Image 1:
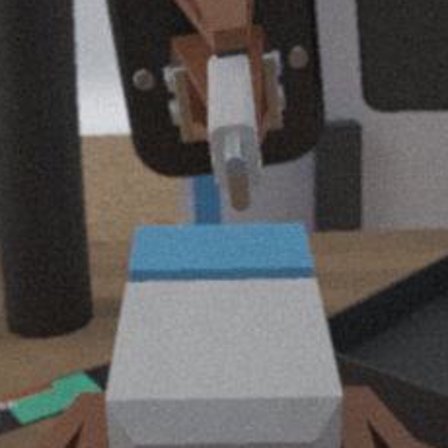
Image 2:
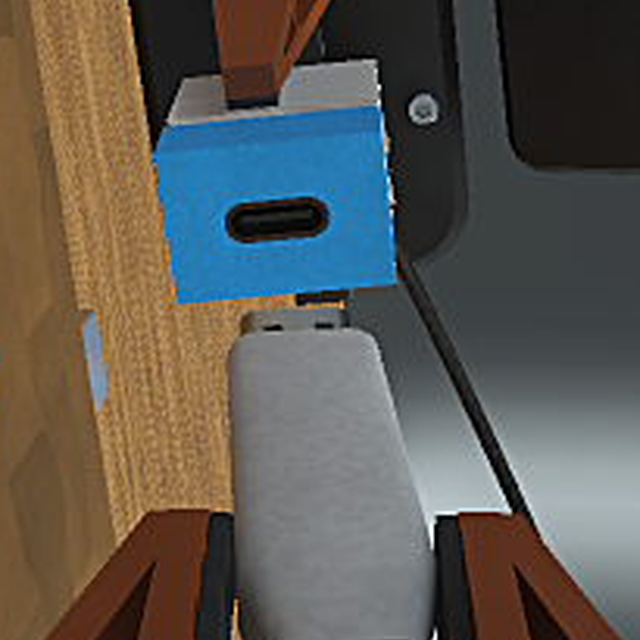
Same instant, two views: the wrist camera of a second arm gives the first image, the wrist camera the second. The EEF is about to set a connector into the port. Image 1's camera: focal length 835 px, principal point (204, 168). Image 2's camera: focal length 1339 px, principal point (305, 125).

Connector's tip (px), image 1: (237, 184)
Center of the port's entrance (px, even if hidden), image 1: (222, 322)
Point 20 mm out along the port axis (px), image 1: (220, 228)
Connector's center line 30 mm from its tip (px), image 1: (231, 88)
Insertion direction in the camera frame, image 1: [-0.01, 0.39, -0.92]
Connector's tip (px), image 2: (295, 323)
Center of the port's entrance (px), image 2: (276, 220)
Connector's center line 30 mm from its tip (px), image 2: (334, 579)
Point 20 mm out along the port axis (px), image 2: (264, 316)
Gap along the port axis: 26.3 mm
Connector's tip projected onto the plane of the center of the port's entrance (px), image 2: (305, 193)
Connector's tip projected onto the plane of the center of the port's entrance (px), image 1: (246, 296)
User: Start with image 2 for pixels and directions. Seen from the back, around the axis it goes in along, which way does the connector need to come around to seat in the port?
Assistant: Counterclockwise
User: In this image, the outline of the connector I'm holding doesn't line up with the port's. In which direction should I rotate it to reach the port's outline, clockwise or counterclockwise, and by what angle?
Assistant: Counterclockwise, 6°.
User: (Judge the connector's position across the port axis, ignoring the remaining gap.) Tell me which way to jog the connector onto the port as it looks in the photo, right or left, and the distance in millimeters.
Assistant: Left, 2.4 millimeters
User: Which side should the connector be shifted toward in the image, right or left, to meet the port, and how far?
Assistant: Left, 2.4 mm
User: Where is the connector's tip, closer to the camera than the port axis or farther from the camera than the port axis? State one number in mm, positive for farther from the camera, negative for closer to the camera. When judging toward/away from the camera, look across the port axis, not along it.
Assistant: -2.9
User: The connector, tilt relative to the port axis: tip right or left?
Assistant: Left
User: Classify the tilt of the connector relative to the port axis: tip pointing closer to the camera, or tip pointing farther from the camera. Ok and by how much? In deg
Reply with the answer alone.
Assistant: Farther, 1°
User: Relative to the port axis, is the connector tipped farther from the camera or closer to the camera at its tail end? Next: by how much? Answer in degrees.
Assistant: Closer, 1°
